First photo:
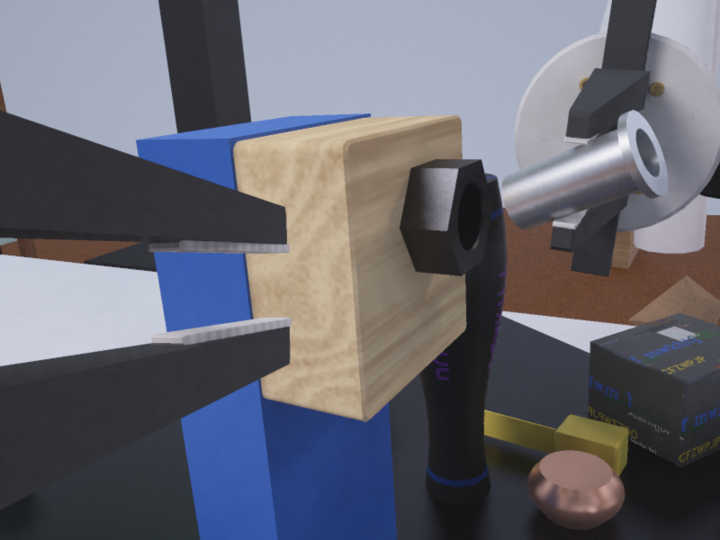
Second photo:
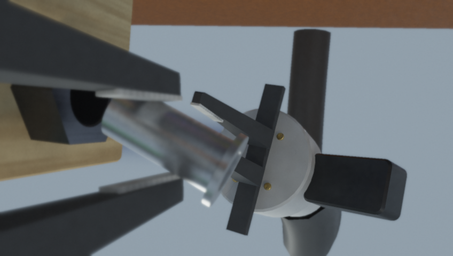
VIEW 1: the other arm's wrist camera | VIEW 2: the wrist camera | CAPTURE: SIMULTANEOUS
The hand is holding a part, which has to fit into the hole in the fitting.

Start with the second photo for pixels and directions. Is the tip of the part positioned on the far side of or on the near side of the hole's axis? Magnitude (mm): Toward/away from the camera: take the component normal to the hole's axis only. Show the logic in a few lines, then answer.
The second photo: tip at (119, 110), hole at (92, 94)
The first photo: tip at (518, 202), hole at (471, 216)
Let g be the gap along the axis, d the offset away from the second photo's camera, and s the offset downward in the second photo
s ≈ 3.6 mm
In the second photo it looks 7.0 mm out along the axis: 0.8 g + 0.59 d - 0.01 s = 7.0
In the first photo it looks 11.5 mm out along the axis: 0.93 g - 0.35 d - 0.08 s = 11.5
Solving: g = 11.4 mm, d = -3.5 mm
Answer: Near side, 3.5 mm
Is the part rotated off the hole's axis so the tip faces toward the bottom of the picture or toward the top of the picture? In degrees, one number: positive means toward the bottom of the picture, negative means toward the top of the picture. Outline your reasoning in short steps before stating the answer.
Tip at (119, 110)
30 mm back along its center line: (218, 165)
If it were straight, that would be at (227, 119)
The difference has a component of 47.3 px toward the bottom of the picture
At about 4.04 px/mm, that's 47.3 / 4.04 = 11.7 mm
Its tail end leans asin(11.7 / 30) = 23° that way, so its tip points toward the top of the picture
Answer: -23
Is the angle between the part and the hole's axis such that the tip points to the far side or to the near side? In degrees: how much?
Near side, 8°
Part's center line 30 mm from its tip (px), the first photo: (633, 158)
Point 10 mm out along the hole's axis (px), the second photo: (123, 96)
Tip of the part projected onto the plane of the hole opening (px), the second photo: (83, 106)
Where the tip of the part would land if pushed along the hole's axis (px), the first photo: (476, 200)
